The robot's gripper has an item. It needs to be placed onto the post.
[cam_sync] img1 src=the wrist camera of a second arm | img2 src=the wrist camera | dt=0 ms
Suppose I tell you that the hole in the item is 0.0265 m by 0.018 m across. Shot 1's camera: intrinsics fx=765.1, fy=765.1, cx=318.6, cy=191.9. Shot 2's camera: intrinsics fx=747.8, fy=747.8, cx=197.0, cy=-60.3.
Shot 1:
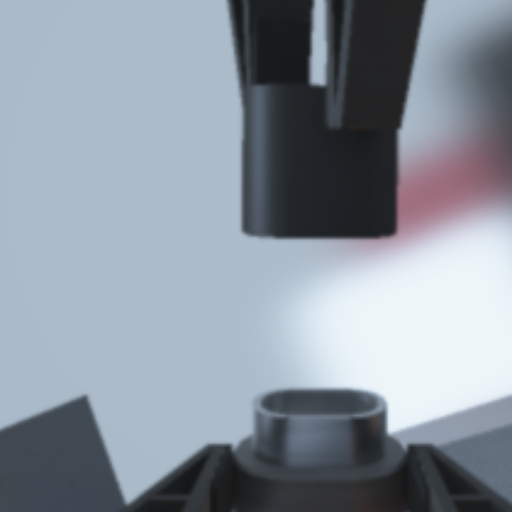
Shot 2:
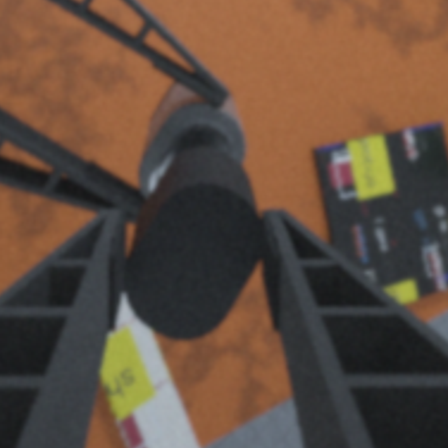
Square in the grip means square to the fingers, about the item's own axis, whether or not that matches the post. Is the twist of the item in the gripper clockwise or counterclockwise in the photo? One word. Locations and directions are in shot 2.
clockwise
